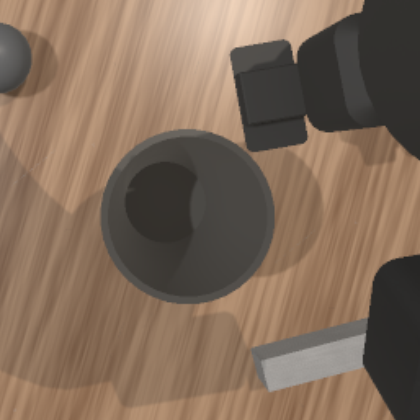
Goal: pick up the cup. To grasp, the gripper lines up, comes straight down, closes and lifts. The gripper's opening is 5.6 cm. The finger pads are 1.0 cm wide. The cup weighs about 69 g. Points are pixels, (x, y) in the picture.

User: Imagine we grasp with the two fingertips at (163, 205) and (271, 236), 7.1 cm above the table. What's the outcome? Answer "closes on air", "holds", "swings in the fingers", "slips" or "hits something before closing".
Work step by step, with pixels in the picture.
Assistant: Way in: clear.
The fingers overlap it by 2.3 cm from their tips.
Width at the pads: 0.5 cm
Once gripped, the pads press on it about 5° from head-on.
Weight: about 69 g
Center of mass: (173, 207), 3.7 cm horizontally from the middle of where it's gripped
The pads can hold that.
Answer: holds
